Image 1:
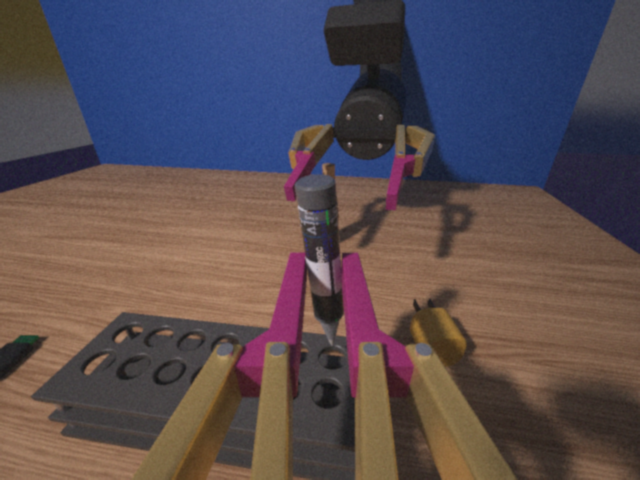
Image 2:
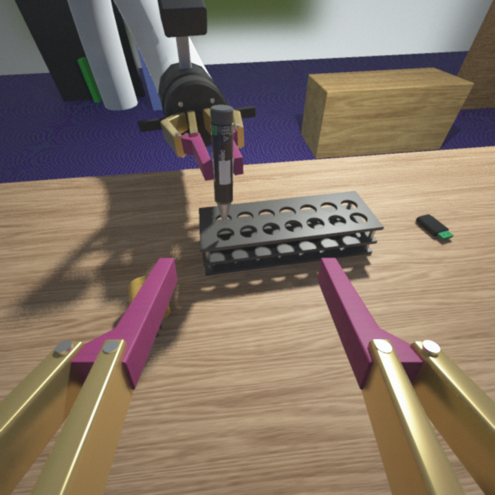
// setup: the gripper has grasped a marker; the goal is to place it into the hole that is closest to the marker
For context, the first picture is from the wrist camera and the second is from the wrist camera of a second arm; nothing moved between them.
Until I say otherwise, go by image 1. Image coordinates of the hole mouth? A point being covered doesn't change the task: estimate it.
x=332, y=356
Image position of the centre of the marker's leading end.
x=332, y=344
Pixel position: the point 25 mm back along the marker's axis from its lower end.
x=329, y=313
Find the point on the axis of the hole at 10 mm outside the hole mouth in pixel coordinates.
x=332, y=345
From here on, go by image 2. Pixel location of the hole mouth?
x=225, y=233
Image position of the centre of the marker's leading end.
x=224, y=224
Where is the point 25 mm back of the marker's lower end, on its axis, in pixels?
x=223, y=201
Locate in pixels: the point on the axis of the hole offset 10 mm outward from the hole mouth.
x=224, y=226
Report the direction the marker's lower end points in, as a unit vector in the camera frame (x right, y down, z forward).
[-0.04, 0.75, 0.66]
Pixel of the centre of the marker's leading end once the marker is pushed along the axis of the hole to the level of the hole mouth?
x=225, y=233
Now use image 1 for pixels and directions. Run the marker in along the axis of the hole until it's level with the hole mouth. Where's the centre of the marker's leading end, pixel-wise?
x=331, y=357
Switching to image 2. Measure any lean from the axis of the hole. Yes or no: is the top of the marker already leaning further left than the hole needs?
no
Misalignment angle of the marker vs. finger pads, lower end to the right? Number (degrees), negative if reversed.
-5
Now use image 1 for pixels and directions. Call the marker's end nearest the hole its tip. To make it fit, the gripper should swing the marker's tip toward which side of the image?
Left
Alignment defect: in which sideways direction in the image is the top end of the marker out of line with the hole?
Left
